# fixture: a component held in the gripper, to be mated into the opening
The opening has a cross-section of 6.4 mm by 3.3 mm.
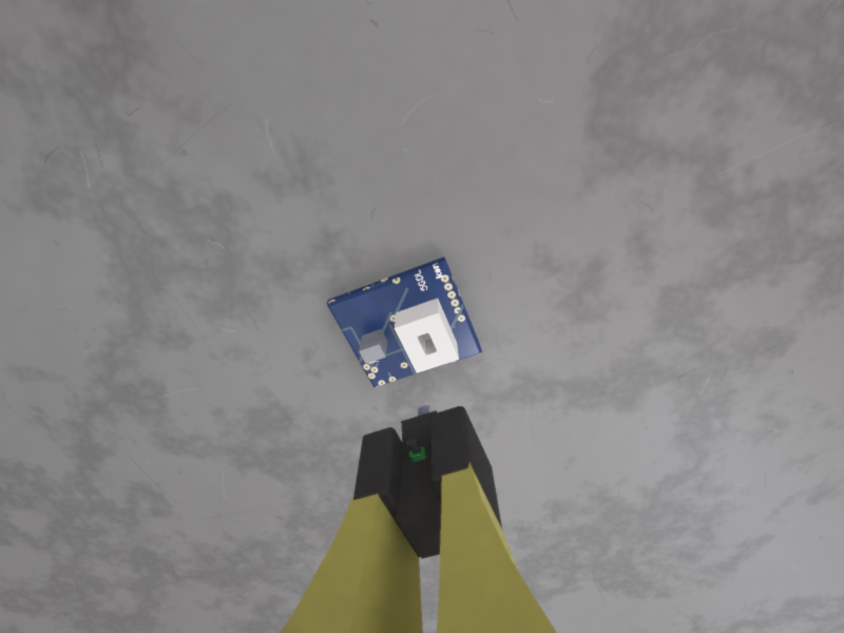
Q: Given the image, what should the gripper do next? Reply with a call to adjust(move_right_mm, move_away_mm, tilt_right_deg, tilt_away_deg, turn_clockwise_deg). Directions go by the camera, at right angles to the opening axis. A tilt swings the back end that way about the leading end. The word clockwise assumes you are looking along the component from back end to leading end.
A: adjust(0.0, 0.0, 0, 0, 0)
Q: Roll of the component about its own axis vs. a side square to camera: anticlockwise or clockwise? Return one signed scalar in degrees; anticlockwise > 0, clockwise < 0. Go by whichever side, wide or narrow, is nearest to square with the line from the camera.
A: 20.6
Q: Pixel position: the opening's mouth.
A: (427, 344)
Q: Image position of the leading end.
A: (428, 411)
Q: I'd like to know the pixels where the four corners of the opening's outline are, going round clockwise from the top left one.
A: (416, 336), (428, 332), (437, 351), (425, 355)
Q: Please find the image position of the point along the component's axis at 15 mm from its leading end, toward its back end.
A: (429, 465)
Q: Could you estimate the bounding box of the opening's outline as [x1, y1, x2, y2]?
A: [416, 332, 437, 355]
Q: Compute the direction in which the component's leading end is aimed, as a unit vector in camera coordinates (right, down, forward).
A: [0.00, -0.49, 0.87]
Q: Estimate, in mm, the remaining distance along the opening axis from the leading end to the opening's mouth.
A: 26.0 mm
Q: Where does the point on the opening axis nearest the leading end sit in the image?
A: (428, 411)
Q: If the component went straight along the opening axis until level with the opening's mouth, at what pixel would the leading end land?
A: (427, 344)
